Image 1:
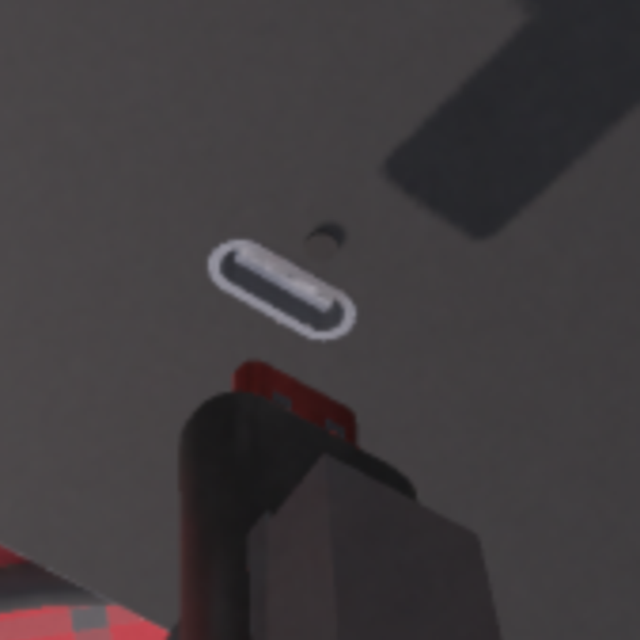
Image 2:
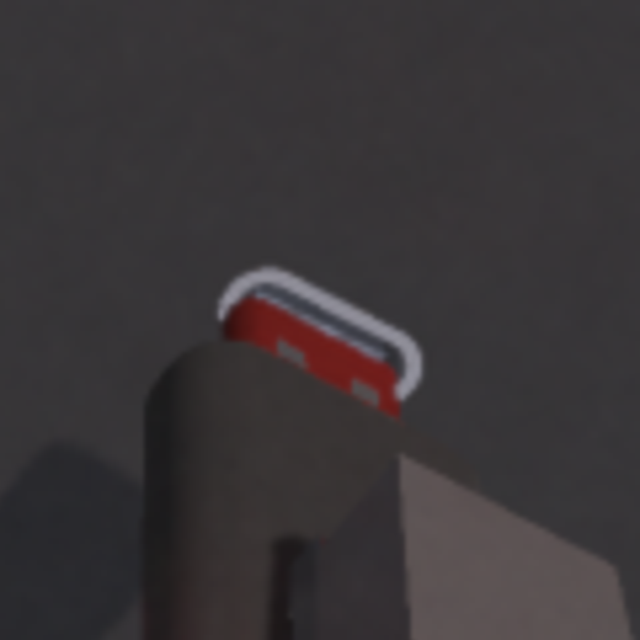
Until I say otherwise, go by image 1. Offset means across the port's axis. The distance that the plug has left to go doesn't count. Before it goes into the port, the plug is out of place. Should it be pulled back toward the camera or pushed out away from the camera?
Pulled back
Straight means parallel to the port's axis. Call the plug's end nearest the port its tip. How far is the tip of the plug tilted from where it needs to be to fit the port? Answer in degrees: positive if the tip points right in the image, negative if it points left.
-5°
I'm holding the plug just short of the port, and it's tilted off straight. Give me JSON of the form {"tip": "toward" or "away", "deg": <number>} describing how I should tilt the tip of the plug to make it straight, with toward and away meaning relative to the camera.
{"tip": "toward", "deg": 5}
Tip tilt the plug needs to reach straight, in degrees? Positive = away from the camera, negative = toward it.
-5°
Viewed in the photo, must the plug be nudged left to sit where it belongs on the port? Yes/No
Yes
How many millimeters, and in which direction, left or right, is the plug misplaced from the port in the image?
1.4 mm, right
